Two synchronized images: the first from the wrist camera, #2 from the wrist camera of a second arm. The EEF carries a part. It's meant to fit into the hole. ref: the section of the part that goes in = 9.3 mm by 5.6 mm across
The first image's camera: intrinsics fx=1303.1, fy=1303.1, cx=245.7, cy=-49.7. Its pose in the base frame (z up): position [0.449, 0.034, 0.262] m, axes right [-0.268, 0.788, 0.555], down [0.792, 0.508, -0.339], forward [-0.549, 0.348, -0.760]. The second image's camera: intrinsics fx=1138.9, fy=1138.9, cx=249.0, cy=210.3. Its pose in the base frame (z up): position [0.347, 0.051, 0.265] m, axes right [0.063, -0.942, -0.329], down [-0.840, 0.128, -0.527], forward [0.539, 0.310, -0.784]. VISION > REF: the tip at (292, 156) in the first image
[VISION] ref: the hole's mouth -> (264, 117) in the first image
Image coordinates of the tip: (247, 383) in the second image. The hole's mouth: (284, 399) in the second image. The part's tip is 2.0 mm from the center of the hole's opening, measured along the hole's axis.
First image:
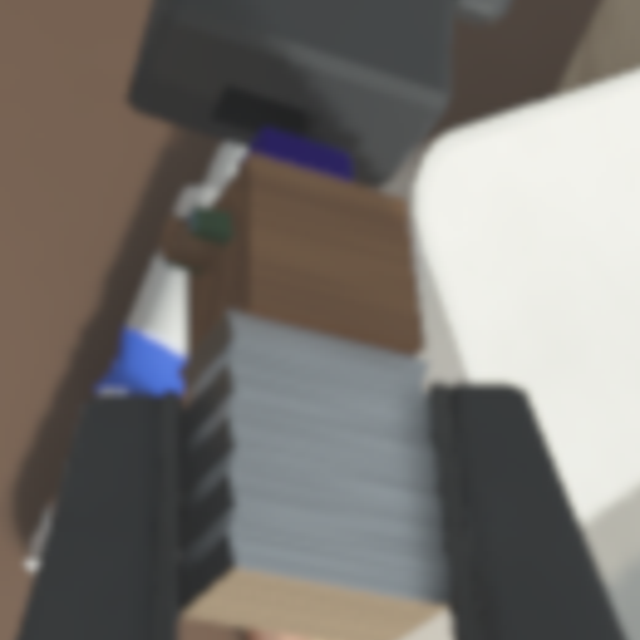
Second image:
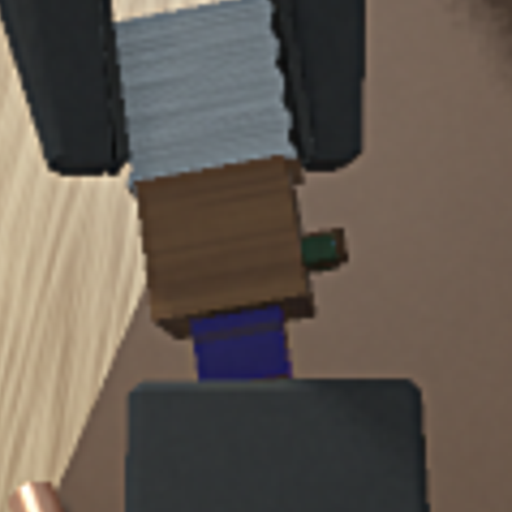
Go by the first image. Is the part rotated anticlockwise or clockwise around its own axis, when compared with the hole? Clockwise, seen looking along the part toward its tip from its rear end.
clockwise
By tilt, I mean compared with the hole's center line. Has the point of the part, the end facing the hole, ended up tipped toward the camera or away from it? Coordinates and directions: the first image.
Away from it
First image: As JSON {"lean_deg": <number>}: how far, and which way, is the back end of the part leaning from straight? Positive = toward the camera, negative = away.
{"lean_deg": 3}
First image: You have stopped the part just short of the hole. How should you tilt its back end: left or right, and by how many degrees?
Left, 9°
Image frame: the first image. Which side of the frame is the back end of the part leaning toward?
Right
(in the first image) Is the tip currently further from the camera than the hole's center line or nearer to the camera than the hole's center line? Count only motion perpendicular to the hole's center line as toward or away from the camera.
further
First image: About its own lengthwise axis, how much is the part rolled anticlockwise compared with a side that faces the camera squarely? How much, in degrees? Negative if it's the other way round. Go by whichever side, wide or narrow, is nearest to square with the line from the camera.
-29
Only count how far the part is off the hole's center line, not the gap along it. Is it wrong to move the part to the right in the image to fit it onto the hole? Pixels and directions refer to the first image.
Yes
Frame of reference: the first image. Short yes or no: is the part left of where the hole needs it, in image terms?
No
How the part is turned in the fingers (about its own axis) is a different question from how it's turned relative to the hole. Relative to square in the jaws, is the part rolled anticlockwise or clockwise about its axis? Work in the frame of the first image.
clockwise
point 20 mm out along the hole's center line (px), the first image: (232, 306)
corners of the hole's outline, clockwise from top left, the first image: (226, 84), (322, 115), (301, 148), (208, 119)
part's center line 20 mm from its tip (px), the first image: (302, 346)
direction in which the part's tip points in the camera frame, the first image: [-0.01, -0.68, 0.73]
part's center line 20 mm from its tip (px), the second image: (220, 200)
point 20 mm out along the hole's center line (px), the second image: (280, 214)
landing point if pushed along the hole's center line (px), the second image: (247, 403)
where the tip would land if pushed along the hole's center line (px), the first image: (295, 139)
